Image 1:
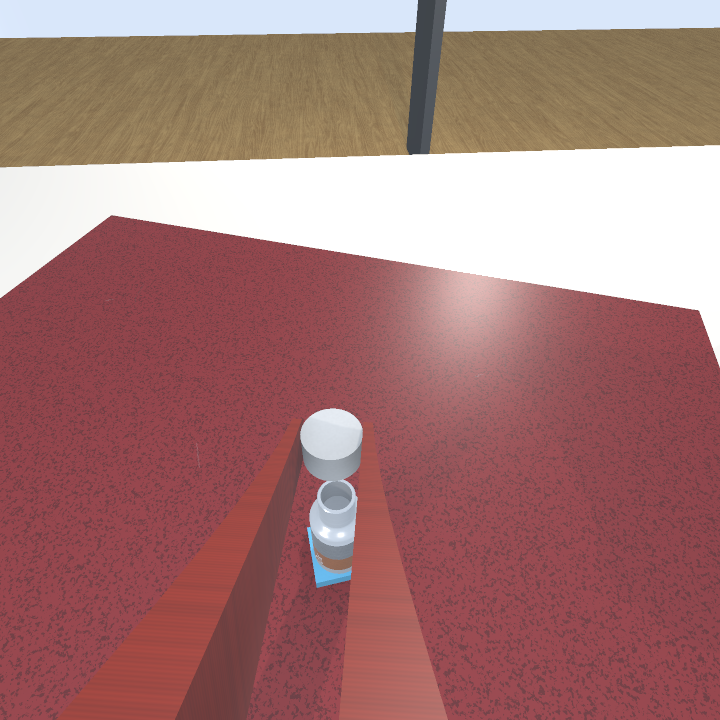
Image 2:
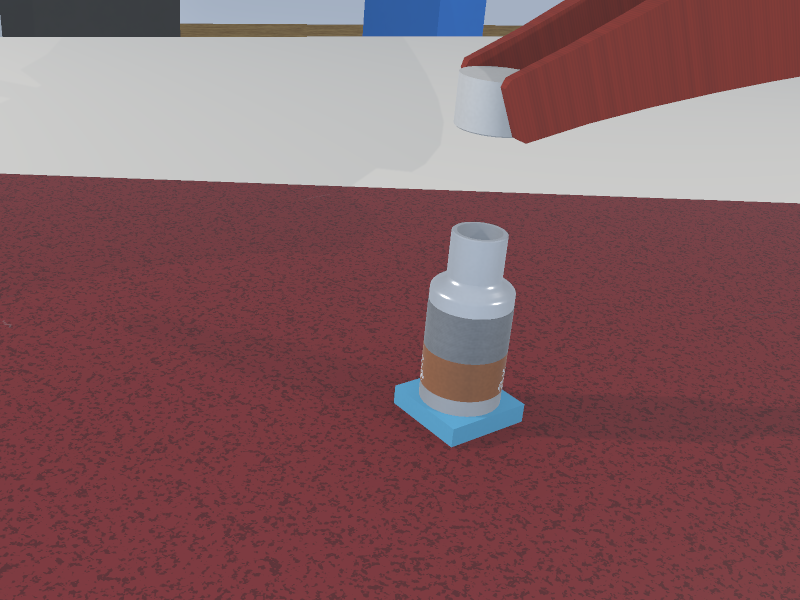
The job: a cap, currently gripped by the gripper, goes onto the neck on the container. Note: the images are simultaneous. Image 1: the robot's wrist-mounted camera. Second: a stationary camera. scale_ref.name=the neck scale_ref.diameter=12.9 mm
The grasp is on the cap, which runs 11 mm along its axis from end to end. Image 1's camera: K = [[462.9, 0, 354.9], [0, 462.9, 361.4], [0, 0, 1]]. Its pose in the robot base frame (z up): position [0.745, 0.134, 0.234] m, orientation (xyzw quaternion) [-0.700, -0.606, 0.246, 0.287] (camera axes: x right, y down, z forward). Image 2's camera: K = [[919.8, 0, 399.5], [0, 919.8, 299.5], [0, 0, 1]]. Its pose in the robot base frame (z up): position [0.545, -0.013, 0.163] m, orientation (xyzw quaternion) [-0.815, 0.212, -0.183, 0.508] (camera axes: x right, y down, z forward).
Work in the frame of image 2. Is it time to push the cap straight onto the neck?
Yes. It's lined up and straight, so guide it straight on.
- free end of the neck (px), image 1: (336, 495)
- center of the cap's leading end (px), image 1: (332, 455)
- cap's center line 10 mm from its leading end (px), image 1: (331, 435)
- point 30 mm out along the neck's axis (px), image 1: (333, 443)
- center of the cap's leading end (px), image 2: (494, 127)
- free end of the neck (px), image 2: (480, 231)
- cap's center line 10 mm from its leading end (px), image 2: (500, 80)
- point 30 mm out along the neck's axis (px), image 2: (497, 98)
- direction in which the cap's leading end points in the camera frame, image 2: [-0.08, 0.91, 0.42]
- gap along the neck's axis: 23.9 mm
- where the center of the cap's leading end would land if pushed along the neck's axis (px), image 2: (480, 232)
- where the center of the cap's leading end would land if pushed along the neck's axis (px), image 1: (335, 495)

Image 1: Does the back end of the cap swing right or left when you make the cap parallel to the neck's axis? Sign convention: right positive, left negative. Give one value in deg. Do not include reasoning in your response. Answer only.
0

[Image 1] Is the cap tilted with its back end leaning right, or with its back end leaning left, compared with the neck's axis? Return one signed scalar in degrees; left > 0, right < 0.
0
